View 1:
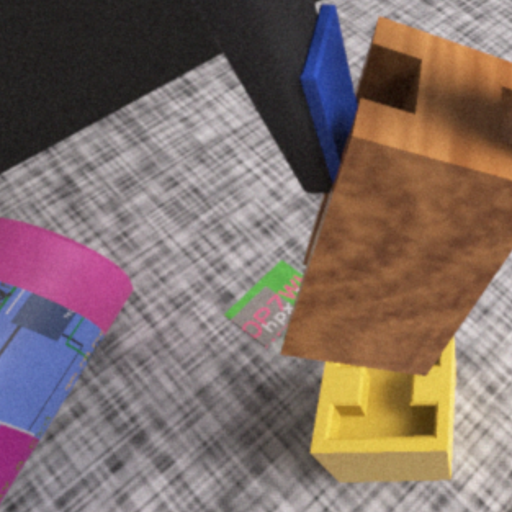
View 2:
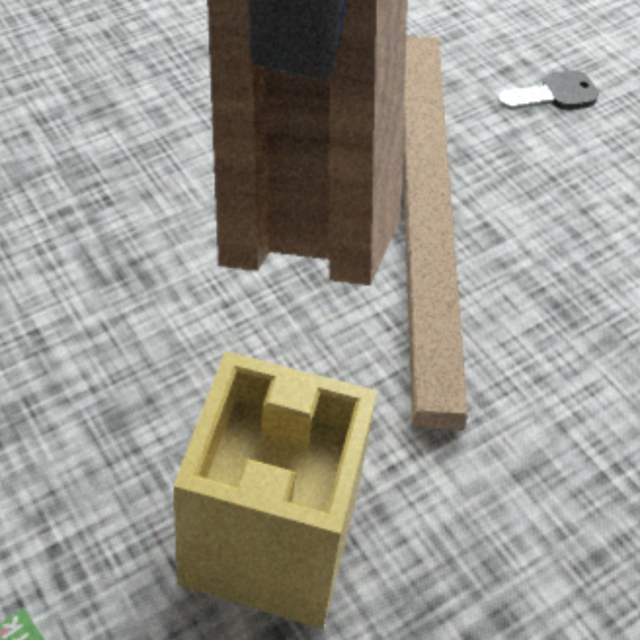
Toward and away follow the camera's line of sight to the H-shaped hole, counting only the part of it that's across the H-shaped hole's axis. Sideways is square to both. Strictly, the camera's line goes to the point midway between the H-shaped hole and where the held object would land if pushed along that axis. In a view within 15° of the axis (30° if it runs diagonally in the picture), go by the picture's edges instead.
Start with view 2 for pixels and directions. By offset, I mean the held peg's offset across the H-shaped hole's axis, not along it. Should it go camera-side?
Yes.
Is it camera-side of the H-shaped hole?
No.
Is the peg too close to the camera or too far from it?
Too far
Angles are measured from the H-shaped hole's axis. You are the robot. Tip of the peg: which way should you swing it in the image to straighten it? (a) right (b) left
b
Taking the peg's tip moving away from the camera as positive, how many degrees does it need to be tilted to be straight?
21°
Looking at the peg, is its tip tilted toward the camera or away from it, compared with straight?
toward
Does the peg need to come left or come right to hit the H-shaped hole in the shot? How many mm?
Left, 3.4 mm
